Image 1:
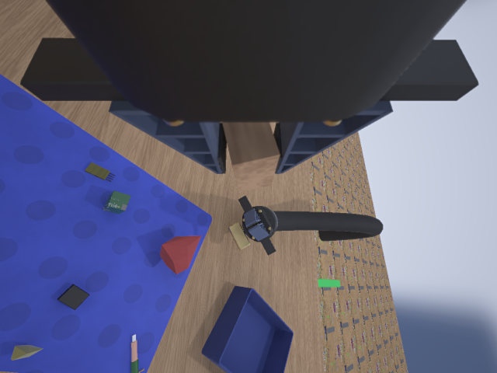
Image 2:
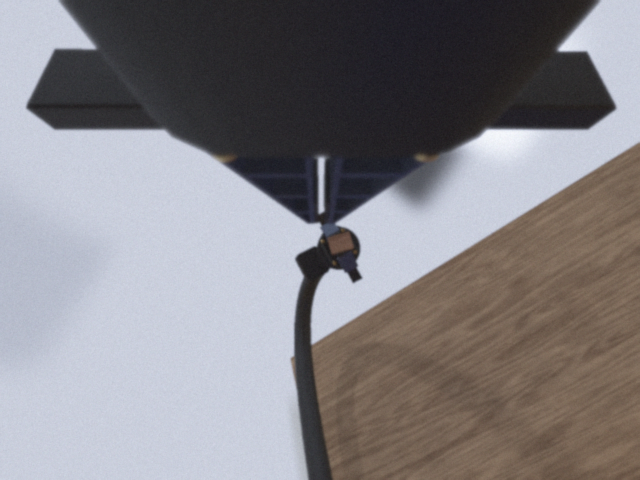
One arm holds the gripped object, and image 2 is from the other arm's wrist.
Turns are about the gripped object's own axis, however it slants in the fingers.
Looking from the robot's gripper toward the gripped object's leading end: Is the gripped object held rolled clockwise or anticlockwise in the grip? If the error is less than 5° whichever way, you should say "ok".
anticlockwise
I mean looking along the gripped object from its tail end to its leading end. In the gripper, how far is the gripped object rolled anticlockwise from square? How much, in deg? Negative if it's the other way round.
13
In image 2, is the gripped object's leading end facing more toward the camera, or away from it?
toward
